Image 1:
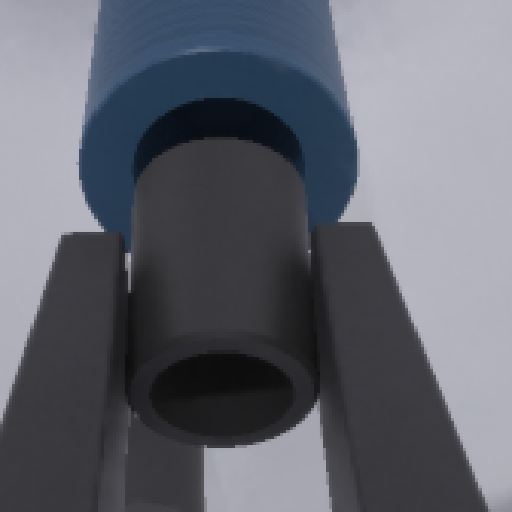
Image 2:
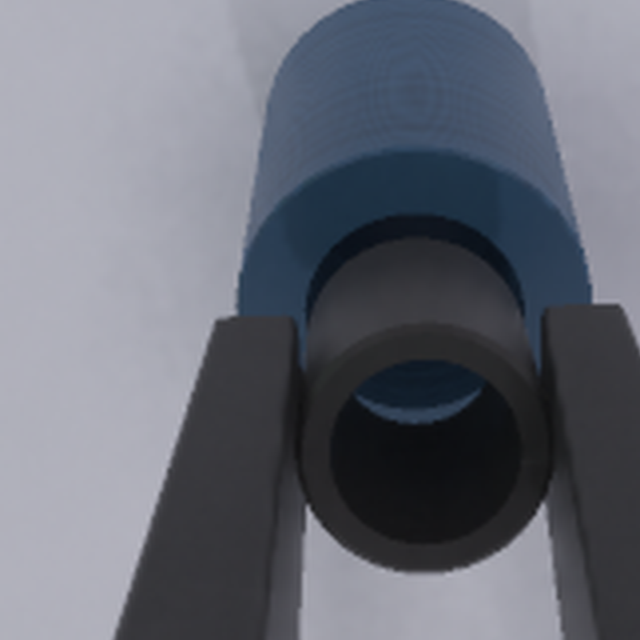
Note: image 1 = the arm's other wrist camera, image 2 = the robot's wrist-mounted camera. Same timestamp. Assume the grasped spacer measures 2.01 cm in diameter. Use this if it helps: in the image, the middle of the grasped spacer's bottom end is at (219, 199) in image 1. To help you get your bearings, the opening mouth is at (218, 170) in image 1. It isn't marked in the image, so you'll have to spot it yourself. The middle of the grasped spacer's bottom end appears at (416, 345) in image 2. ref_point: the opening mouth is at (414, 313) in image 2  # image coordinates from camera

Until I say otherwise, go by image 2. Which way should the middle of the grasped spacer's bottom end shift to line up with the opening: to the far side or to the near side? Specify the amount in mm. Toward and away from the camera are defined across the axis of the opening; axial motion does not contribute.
0 mm
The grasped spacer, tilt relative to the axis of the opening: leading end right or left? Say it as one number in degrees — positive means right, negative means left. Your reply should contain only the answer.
-0.9
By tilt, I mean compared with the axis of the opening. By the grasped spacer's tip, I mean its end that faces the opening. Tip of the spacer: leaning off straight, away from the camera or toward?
Away
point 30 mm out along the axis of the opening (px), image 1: (223, 336)
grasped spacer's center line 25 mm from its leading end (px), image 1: (221, 377)
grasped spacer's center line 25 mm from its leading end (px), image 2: (424, 442)
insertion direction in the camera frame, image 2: [-0.02, -0.35, 0.94]
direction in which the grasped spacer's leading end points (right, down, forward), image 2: [-0.03, -0.15, 0.99]
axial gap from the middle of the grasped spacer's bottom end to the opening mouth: 6 mm
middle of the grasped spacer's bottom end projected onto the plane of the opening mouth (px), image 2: (414, 314)
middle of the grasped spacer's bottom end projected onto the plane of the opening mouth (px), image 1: (218, 170)
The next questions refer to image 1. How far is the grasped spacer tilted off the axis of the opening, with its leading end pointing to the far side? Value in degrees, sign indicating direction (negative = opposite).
-11.8
